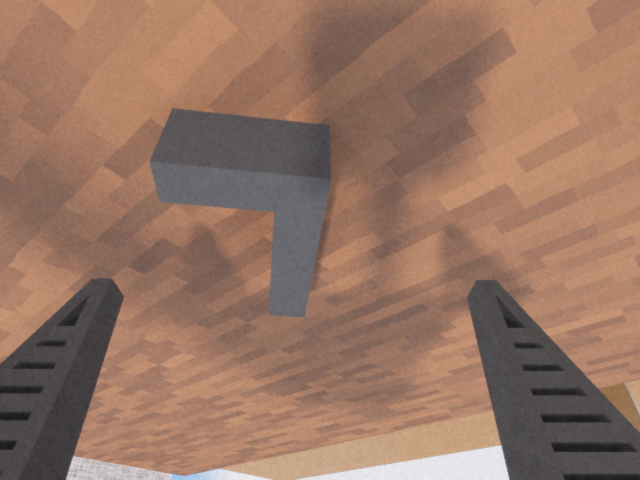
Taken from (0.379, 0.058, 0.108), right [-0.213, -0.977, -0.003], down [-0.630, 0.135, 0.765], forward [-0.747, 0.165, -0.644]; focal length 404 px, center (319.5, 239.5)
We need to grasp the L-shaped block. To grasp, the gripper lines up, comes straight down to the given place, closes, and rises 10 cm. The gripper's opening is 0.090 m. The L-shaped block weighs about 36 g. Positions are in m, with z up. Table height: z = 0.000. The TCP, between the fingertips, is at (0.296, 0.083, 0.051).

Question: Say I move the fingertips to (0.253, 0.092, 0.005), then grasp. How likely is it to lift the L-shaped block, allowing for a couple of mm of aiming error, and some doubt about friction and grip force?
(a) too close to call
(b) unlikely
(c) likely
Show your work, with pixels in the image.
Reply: Open fingertips: (196, 254) and (414, 255)
Their height above the table: 0.005 m
Way in: clear.
The fingers overlap it by 0.020 m from their tips.
Width at the pads: 0.014 m
Once gripped, the pads press on it head-on.
Weight: about 36 g
Center of mass: (275, 213), 0.032 m horizontally from the middle of where it's gripped
The pads can hold that.
Answer: c
